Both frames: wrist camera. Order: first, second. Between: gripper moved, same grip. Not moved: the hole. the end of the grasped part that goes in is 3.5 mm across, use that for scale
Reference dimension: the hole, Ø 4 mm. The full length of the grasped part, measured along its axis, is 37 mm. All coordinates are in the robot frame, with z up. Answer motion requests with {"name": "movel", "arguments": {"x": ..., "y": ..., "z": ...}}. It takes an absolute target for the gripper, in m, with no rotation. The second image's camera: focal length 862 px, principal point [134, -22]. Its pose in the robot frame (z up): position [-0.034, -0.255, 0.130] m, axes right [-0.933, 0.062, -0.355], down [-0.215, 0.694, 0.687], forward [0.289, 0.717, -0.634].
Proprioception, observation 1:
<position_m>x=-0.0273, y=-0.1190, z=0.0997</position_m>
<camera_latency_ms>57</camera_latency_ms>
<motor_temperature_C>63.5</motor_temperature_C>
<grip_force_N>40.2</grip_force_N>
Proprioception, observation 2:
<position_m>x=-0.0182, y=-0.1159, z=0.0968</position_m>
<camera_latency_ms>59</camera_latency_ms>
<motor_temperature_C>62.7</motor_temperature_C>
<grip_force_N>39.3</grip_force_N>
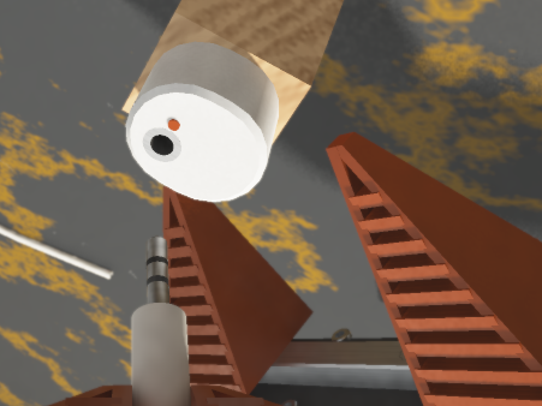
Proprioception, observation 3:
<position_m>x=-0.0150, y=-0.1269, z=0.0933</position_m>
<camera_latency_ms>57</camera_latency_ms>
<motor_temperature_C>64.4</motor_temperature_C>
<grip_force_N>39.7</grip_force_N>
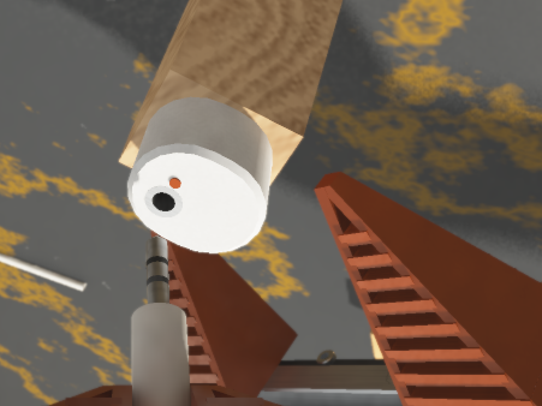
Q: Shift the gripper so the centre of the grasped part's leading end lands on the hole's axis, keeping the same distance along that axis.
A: {"name": "movel", "arguments": {"x": -0.0147, "y": -0.1292, "z": 0.0924}}

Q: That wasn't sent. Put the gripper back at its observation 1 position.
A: {"name": "movel", "arguments": {"x": -0.0273, "y": -0.1190, "z": 0.0997}}
